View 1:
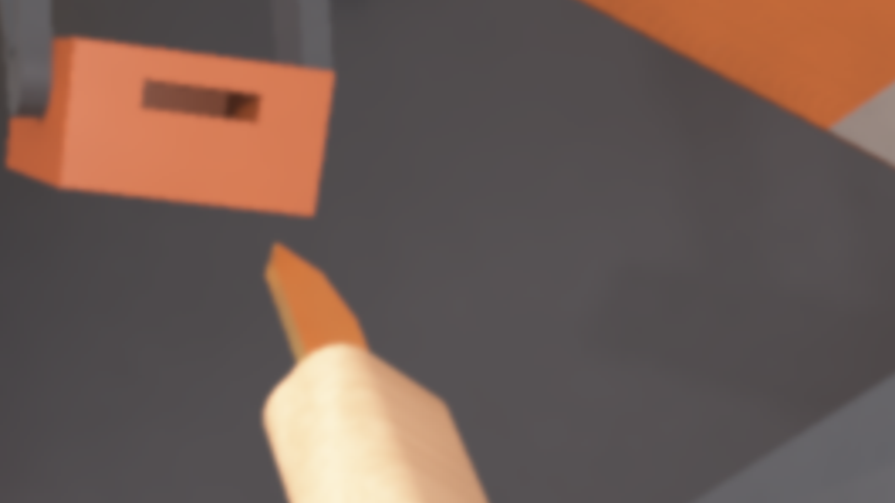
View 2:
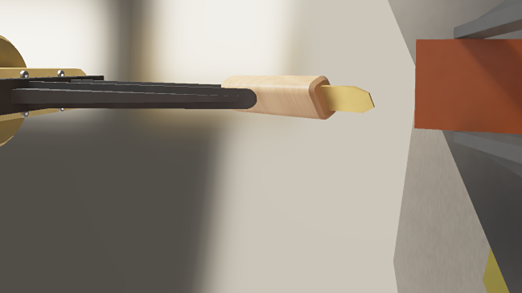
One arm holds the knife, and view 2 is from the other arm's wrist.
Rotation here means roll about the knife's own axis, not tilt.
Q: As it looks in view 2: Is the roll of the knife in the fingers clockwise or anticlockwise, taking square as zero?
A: Anticlockwise
